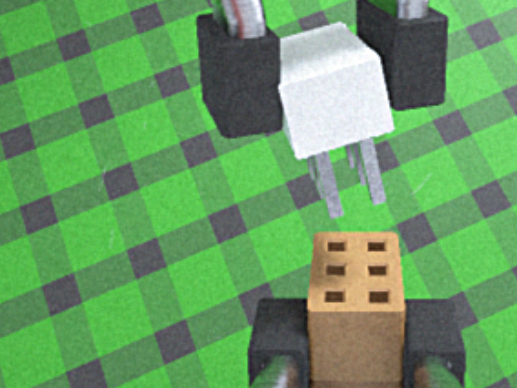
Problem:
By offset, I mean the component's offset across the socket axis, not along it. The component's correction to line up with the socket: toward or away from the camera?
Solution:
Toward
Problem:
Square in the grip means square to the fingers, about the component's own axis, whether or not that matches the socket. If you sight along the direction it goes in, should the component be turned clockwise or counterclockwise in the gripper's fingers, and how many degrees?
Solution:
Counterclockwise, 6.8 degrees
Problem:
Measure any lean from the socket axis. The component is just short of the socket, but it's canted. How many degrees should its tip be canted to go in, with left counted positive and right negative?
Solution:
+11.6°
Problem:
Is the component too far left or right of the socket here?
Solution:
left
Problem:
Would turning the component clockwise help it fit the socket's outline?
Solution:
Yes.
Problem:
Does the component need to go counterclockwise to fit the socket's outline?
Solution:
No
